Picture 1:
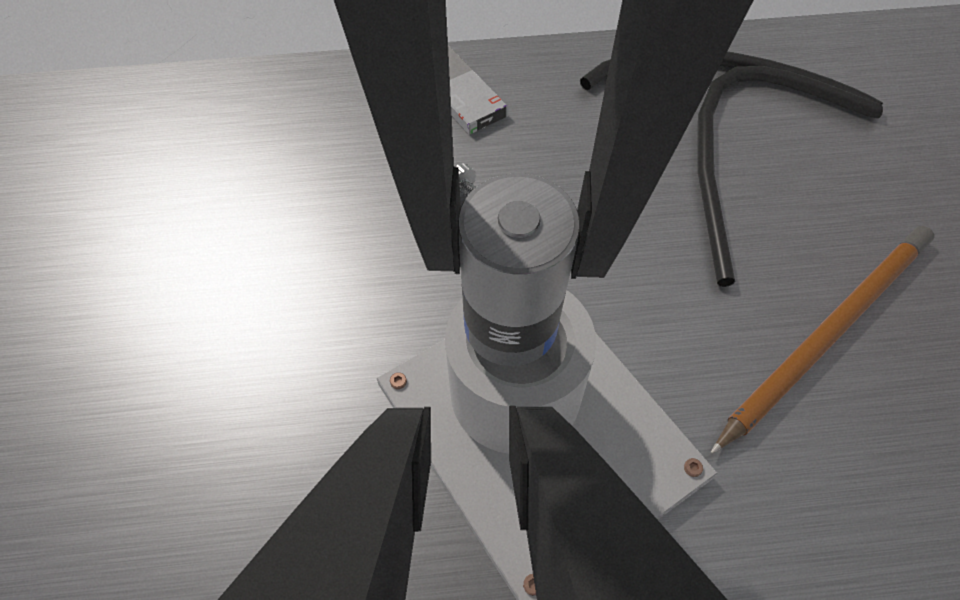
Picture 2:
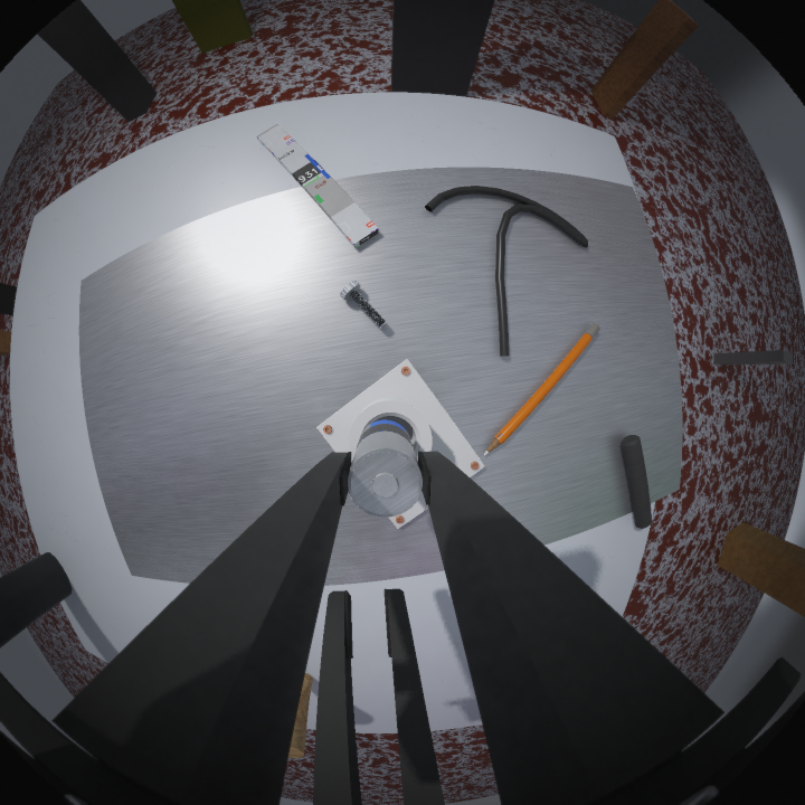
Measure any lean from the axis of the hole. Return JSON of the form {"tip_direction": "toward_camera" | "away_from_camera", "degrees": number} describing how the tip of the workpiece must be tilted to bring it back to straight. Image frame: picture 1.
{"tip_direction": "toward_camera", "degrees": 4}

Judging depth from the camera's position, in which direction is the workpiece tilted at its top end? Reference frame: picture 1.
Toward the camera's position

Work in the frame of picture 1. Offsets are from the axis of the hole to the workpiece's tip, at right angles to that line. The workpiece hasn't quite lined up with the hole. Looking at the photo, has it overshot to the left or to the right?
It has overshot to the left.

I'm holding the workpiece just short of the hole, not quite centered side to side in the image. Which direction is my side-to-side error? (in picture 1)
Leftward.
